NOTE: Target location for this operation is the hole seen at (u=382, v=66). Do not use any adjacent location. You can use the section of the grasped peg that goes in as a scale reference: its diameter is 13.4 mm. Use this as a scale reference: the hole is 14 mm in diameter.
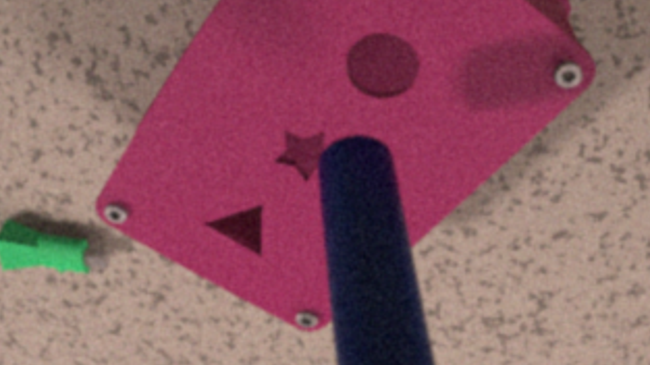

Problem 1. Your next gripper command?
Swing the grasped peg's back end 11 degrees left and 4 degrees closer to the camera, pivoting on its leading end. Move the grasped peg 2.4 mm right and 10.4 mm closer to the camera. Then push it straight in.
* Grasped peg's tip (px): (355, 164)
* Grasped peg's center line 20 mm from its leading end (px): (367, 249)
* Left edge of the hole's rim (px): (345, 61)
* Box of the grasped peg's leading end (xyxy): [317, 135, 393, 192]
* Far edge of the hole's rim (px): (377, 97)
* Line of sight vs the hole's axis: 28 degrees
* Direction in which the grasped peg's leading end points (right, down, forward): [-0.16, -0.72, 0.67]
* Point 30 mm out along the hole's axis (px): (371, 158)
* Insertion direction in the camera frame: [0.02, -0.66, 0.75]
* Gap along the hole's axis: 18.1 mm
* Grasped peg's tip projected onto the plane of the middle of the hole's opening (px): (363, 111)
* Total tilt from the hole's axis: 12 degrees
